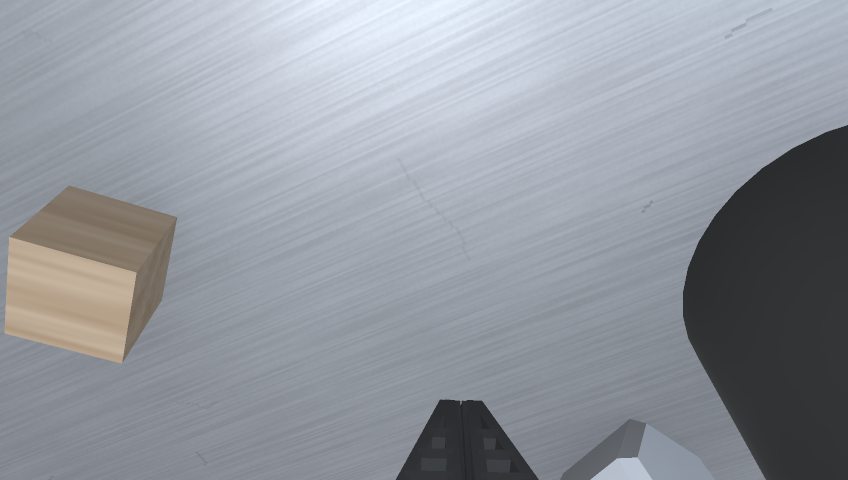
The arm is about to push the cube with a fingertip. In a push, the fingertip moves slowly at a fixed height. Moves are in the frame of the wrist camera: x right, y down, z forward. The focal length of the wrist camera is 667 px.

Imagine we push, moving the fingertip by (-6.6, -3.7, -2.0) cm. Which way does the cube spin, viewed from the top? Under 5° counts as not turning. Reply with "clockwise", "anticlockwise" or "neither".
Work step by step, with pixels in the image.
The push goes from (460, 409) to (140, 252).
In the image, it goes mostly left.
The center of mass is at (94, 272).
The push's line passes above the center of mass.
Pushing left, above the center of mass, turns it counterclockwise.
Answer: anticlockwise

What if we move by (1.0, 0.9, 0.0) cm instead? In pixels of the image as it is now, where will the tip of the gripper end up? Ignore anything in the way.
(502, 446)

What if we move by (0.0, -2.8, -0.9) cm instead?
(462, 292)
